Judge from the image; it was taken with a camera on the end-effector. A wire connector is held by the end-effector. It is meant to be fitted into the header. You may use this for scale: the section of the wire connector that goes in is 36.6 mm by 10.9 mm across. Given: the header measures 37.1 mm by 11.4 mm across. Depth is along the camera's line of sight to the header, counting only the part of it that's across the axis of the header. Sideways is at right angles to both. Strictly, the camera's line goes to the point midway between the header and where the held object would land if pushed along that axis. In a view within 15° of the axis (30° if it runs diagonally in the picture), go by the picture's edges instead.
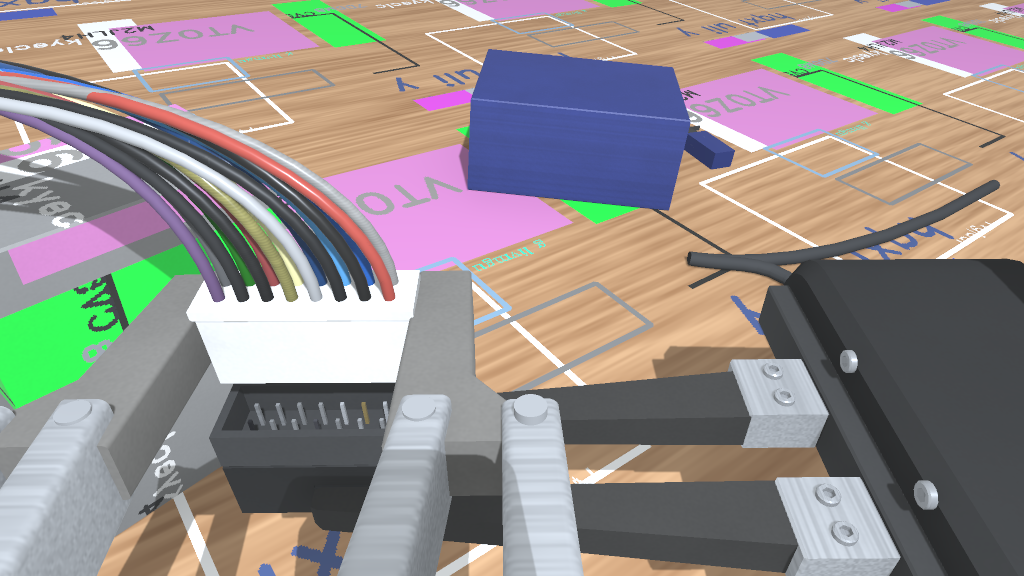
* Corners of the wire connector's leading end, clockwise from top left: [239, 343], [424, 342], [418, 383], [220, 384]
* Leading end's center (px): [325, 362]
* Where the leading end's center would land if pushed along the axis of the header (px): [332, 387]
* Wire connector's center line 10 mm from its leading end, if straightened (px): [315, 323]
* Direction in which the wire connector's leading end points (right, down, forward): [0.00, 0.77, 0.64]
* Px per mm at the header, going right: 5.5

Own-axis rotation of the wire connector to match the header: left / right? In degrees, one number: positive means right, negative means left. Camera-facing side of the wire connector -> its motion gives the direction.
0
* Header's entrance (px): [327, 406]
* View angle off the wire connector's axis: 46 degrees

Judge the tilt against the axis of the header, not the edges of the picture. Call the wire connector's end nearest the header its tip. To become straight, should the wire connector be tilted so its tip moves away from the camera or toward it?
It should be tilted so its tip moves toward the camera.

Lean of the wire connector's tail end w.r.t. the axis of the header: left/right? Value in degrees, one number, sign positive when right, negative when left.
0
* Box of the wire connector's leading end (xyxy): [220, 342, 424, 384]

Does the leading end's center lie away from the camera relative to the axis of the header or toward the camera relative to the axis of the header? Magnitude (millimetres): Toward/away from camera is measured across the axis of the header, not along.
Away, 4.8 mm
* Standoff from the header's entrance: 6.6 mm
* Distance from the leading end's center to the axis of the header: 5.1 mm
